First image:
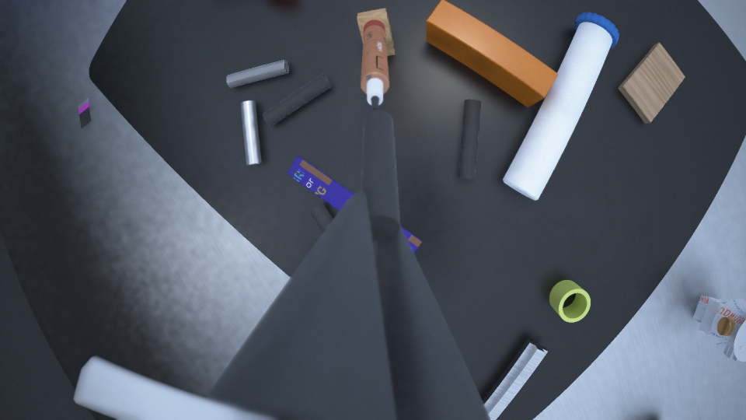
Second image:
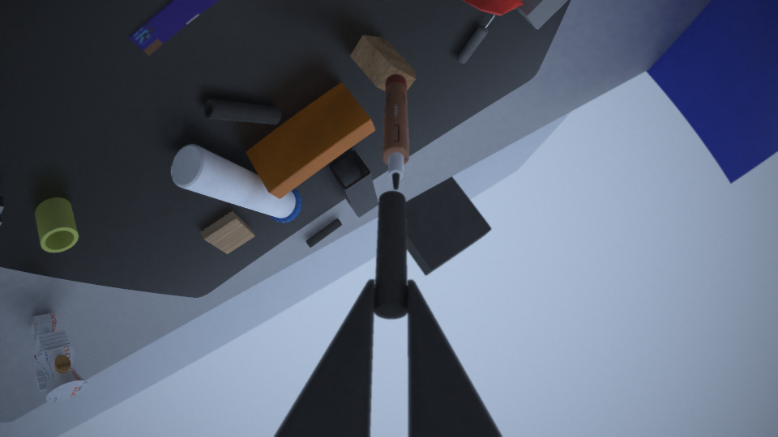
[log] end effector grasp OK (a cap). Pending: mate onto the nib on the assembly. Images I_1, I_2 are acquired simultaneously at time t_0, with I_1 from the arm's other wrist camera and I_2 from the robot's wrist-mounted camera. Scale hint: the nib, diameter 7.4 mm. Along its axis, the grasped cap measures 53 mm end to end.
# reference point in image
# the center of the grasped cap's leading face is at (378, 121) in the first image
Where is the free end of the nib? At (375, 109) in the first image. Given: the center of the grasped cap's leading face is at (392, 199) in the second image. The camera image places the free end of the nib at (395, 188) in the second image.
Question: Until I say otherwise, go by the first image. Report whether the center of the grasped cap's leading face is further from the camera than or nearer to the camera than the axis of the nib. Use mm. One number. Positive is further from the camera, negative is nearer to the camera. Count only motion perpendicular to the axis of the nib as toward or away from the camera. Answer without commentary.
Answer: 1.1
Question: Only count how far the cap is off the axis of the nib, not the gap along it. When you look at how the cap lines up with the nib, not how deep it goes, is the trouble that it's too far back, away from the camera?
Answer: Yes
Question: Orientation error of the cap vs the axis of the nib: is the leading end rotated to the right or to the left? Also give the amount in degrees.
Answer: 0 deg
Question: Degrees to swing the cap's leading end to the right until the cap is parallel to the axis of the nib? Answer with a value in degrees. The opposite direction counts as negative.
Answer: 0
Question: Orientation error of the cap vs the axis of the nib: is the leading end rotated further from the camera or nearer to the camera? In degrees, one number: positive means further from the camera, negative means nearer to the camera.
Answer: 0
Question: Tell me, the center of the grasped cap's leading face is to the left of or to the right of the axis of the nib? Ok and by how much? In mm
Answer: 1.1 mm right
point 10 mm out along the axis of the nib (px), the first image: (375, 123)
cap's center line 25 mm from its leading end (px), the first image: (378, 163)
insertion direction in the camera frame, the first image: [0.00, -0.74, 0.67]
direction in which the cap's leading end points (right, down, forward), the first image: [0.00, -0.74, 0.67]
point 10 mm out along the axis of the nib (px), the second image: (395, 204)
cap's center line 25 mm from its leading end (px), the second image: (391, 246)
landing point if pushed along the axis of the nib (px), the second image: (392, 188)
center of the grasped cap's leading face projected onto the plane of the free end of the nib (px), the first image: (377, 112)
